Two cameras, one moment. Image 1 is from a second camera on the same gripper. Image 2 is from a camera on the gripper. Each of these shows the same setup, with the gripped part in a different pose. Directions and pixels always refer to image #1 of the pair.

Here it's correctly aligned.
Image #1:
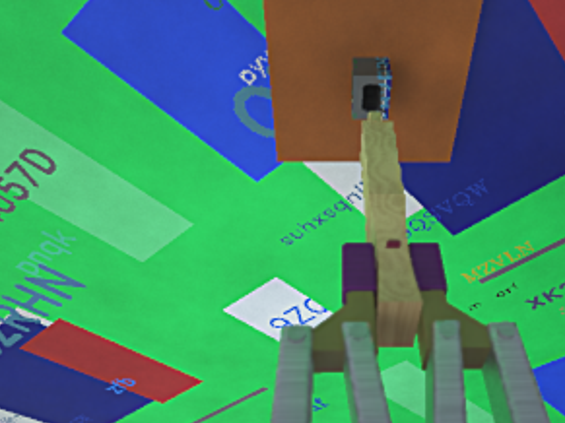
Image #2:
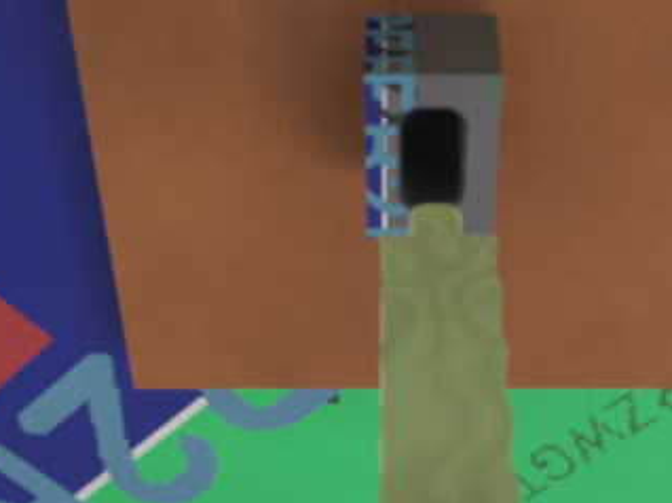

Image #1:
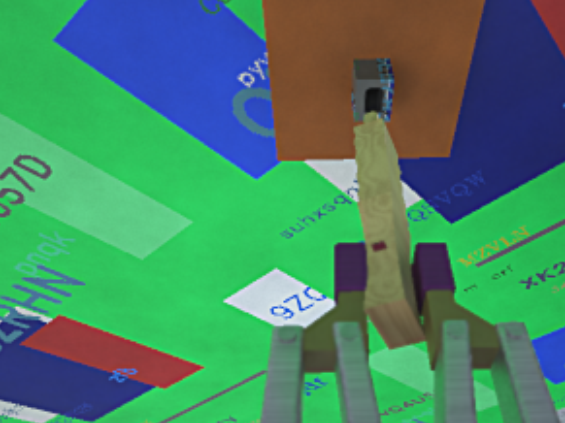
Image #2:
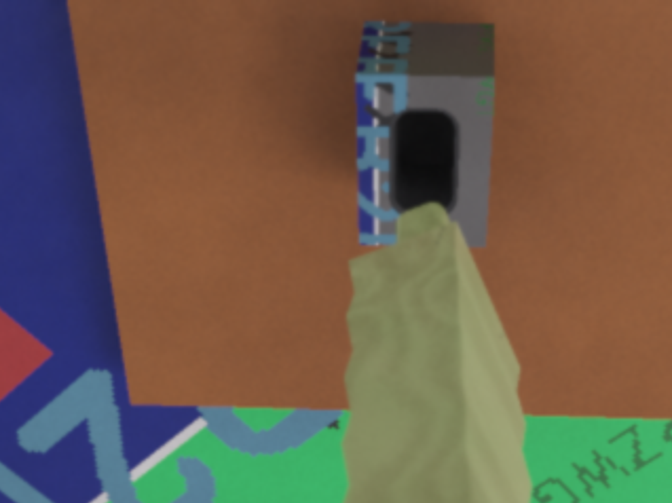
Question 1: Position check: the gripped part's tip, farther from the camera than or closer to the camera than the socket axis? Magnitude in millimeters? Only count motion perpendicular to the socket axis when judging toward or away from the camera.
Closer, 1.8 mm

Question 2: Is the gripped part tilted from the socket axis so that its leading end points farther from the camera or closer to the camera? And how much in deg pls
Farther, 4 degrees

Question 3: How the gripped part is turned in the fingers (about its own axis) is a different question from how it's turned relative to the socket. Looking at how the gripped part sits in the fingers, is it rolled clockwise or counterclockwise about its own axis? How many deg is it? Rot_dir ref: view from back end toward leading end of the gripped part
Counterclockwise, 23 degrees
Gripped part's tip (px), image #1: (374, 122)
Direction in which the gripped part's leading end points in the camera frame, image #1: [-0.05, -0.72, 0.69]

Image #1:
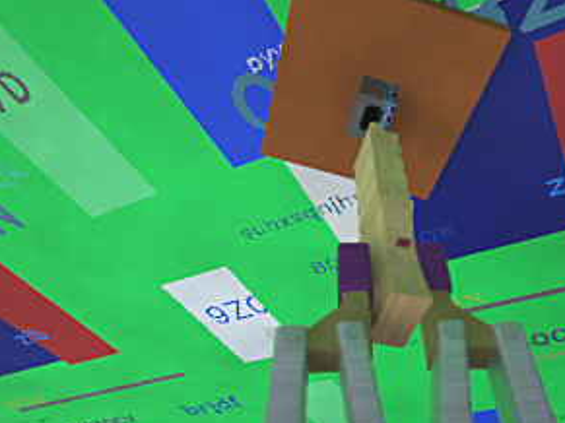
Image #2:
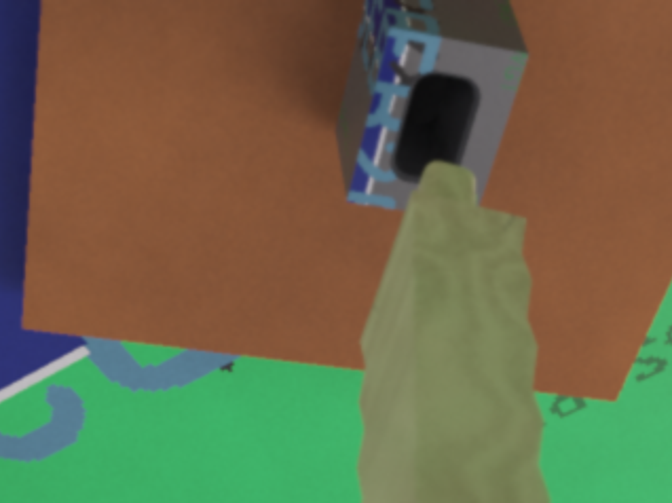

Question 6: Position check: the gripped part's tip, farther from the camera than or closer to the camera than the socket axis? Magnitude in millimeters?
Closer, 1.3 mm

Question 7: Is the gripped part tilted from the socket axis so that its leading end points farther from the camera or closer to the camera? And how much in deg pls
Farther, 3 degrees

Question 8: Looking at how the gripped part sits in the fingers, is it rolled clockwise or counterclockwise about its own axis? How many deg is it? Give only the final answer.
Clockwise, 16 degrees
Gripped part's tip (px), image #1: (372, 133)
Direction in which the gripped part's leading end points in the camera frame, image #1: [-0.06, -0.66, 0.74]

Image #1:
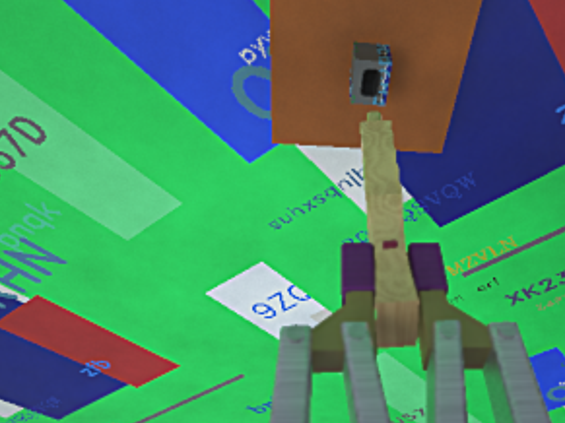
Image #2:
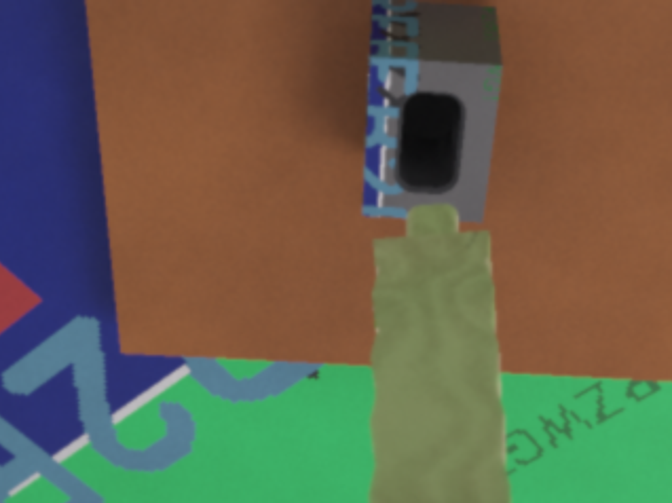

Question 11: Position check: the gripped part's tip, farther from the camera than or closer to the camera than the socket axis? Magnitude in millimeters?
Farther, 2.2 mm

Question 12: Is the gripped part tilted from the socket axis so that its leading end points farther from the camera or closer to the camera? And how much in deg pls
0 degrees

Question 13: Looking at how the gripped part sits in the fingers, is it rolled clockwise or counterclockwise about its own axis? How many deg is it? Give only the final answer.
Counterclockwise, 5 degrees
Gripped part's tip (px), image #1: (374, 122)
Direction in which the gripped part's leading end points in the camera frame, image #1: [-0.05, -0.72, 0.69]

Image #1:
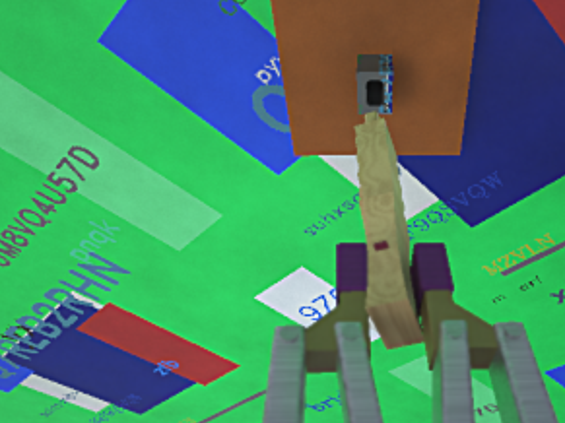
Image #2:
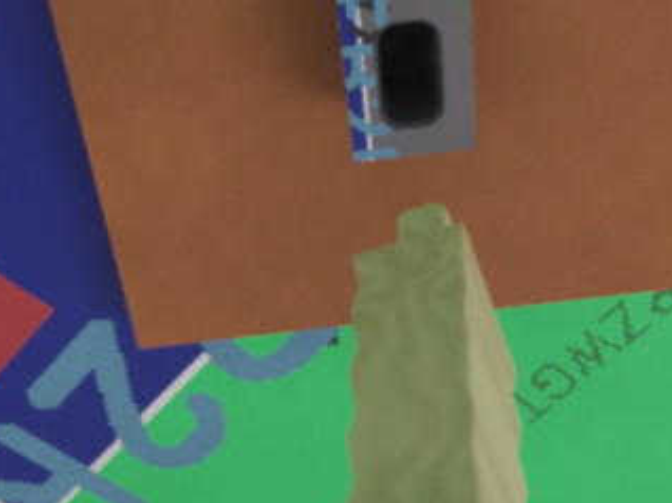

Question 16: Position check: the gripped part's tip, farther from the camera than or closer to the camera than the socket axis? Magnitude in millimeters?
Closer, 4.7 mm

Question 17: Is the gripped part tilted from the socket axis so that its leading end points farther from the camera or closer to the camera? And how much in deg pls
0 degrees

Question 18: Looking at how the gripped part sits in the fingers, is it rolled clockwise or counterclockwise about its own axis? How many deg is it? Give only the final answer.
Counterclockwise, 20 degrees
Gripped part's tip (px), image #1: (374, 122)
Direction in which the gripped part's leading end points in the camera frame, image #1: [-0.05, -0.72, 0.69]

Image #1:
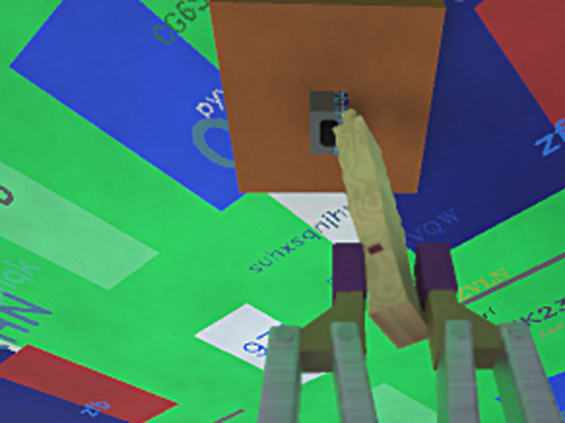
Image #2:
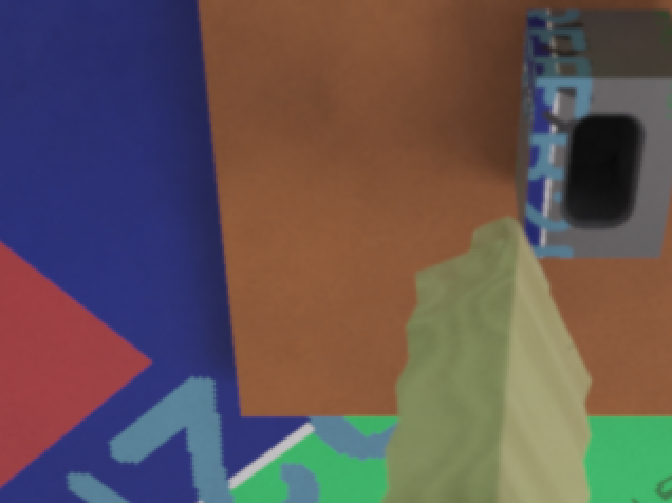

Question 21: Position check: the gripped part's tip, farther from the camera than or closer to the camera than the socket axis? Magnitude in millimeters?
Closer, 8.2 mm

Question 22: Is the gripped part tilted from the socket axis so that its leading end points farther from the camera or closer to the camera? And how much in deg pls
Closer, 2 degrees

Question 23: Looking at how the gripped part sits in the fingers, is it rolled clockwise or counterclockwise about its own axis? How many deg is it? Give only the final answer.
Counterclockwise, 27 degrees
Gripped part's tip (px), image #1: (352, 120)
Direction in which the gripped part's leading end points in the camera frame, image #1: [-0.16, -0.73, 0.67]
